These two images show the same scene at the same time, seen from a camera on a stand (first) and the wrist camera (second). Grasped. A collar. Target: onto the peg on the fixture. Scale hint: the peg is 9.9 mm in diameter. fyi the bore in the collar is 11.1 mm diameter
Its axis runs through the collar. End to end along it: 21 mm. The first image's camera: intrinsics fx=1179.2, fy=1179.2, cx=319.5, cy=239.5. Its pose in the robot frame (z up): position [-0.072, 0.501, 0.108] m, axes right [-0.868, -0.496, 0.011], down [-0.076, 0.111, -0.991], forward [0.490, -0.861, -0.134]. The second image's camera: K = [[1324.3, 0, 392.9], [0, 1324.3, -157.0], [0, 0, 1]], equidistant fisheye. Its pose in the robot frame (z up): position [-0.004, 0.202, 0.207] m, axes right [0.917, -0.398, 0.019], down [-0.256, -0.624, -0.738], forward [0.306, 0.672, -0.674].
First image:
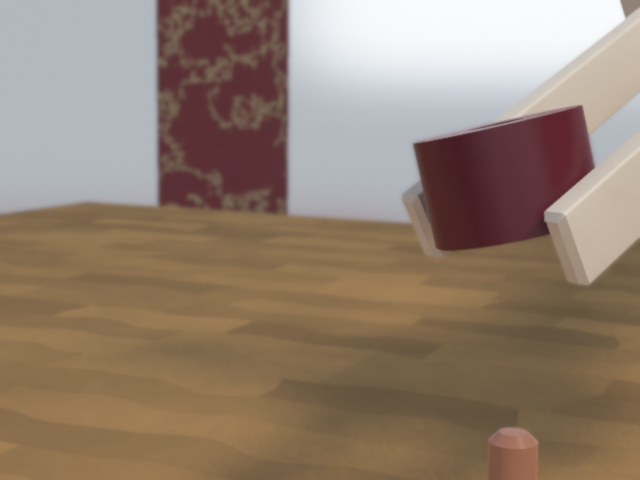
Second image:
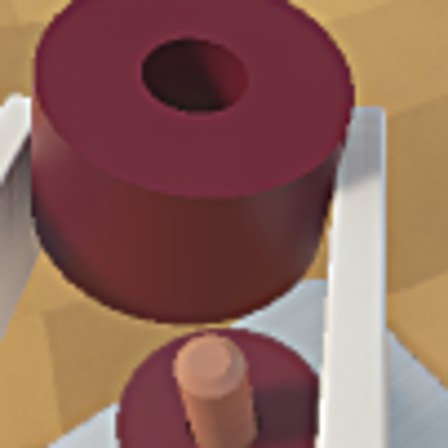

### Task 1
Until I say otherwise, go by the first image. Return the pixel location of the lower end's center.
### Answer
(519, 230)

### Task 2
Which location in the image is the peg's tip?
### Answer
(513, 431)

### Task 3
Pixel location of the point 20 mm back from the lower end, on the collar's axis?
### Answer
(497, 130)

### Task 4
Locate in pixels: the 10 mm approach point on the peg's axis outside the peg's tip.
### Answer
(515, 382)

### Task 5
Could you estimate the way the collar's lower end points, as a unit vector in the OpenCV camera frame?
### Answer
[0.22, 0.97, 0.09]

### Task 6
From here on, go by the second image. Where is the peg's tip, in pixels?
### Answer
(208, 360)

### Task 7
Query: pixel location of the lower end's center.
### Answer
(177, 208)

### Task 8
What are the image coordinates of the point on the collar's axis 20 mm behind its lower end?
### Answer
(193, 83)

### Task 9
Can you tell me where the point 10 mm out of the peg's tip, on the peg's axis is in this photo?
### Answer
(201, 328)

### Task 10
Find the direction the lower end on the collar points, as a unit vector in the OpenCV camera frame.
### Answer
[-0.19, 0.82, 0.53]

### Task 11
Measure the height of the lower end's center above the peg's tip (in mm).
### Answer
40.5 mm

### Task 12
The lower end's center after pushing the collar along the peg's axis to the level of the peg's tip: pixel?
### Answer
(210, 360)

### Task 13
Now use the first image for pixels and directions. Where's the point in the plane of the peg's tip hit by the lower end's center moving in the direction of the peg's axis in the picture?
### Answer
(512, 431)

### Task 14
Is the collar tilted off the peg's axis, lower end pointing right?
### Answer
Yes
